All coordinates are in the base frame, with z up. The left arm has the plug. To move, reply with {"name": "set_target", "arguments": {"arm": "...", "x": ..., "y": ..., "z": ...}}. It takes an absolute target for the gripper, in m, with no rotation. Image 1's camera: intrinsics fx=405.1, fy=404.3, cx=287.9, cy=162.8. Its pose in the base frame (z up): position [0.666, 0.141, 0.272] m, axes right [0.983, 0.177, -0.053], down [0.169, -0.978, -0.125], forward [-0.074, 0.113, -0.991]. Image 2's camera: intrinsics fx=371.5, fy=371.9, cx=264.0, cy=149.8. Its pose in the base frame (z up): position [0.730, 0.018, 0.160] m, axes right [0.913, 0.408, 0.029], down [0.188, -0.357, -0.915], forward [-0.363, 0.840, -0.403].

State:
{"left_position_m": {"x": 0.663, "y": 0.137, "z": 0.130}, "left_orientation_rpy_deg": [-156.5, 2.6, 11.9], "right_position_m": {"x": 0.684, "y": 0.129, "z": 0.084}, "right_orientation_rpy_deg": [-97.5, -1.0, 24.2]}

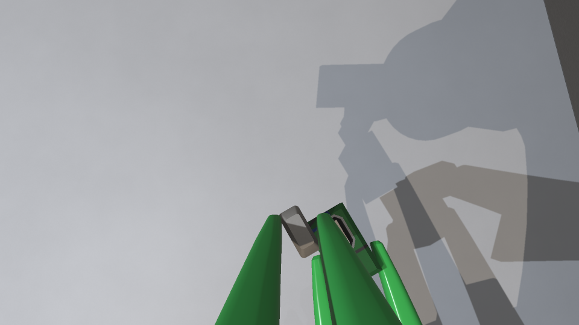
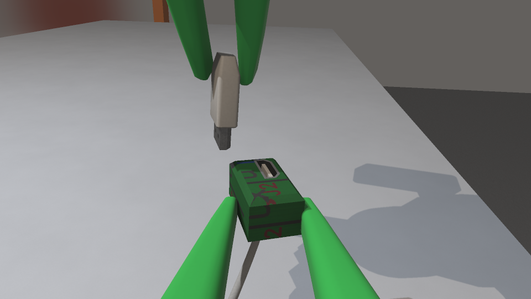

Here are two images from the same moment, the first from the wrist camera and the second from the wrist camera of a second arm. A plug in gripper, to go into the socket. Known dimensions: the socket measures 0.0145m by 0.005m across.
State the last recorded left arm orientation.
[-156.5, 2.6, 11.9]
